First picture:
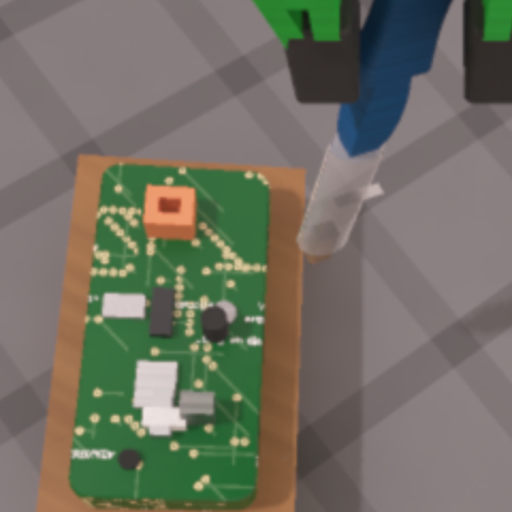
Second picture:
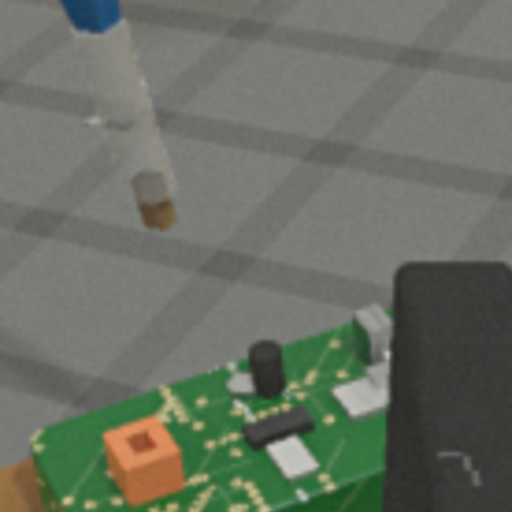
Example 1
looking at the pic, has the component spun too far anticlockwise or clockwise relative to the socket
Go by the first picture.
anticlockwise
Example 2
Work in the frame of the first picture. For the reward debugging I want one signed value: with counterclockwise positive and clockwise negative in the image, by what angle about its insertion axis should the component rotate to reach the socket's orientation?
-28°
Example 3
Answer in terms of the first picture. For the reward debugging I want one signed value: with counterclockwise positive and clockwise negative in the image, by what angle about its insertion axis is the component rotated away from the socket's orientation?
28°
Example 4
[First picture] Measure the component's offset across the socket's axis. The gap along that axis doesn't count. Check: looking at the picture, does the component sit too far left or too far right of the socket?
Too far right
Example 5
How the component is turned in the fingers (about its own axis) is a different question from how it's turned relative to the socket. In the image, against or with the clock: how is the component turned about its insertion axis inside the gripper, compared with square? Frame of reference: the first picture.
against the clock
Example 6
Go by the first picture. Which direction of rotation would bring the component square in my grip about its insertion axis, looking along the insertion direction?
Clockwise
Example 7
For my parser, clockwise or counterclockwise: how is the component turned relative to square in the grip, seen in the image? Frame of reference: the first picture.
counterclockwise
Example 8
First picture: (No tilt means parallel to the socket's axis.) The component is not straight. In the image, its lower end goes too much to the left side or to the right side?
left
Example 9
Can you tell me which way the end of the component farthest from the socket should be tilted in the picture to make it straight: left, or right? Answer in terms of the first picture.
Left
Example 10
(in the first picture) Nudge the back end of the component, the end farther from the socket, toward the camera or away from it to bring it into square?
Toward the camera
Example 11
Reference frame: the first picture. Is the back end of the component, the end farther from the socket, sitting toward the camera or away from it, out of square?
Away from it
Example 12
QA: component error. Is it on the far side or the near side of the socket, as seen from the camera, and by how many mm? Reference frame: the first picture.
Near side, 20.1 mm
